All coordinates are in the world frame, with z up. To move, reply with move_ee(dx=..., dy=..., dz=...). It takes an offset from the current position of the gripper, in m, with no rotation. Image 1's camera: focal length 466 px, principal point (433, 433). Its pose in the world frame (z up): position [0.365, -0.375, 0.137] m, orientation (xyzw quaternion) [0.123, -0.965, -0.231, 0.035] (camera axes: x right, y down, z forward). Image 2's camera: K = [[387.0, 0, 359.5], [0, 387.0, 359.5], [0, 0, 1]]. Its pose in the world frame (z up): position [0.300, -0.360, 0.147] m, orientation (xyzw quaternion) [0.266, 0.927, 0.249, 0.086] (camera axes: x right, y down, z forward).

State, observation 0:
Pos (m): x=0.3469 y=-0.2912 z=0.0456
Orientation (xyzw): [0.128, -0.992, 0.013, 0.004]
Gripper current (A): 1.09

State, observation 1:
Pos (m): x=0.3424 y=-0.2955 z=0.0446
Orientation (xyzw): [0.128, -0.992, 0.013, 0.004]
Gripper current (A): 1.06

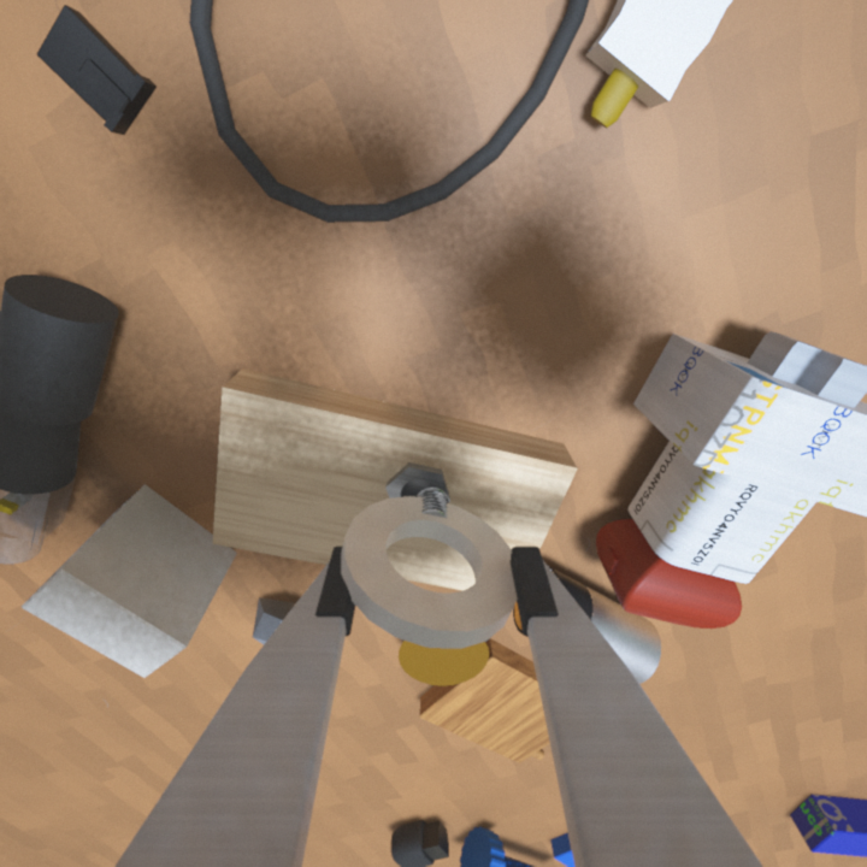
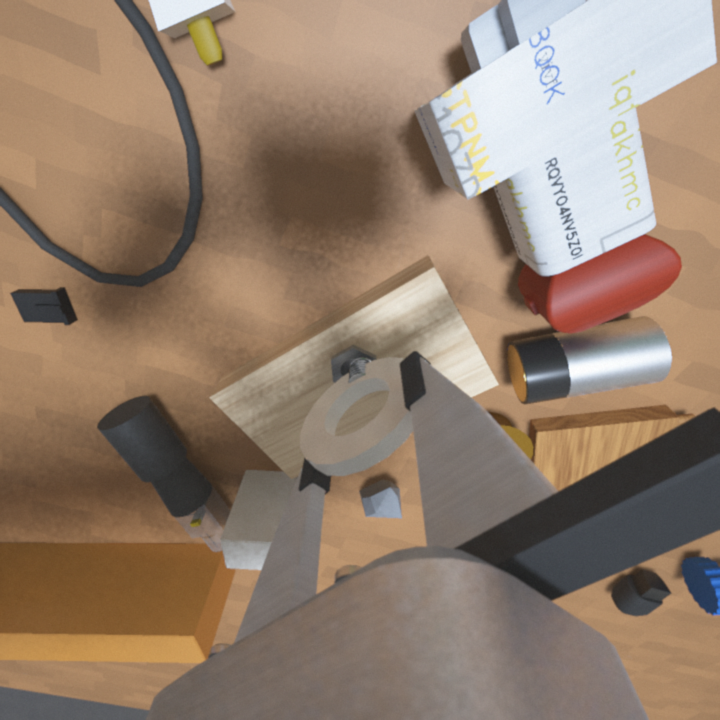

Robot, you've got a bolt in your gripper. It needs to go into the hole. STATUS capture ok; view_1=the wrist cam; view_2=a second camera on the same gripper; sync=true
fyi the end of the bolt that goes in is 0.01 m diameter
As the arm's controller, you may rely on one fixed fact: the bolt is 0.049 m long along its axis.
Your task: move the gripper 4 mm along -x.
move_ee(dx=-0.0040, dy=0.0000, dz=0.0000)
